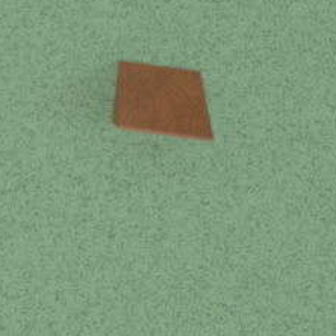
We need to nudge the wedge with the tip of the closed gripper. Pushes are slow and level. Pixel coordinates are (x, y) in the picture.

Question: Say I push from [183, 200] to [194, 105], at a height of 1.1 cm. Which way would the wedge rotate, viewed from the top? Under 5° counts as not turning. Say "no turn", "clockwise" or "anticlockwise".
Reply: anticlockwise
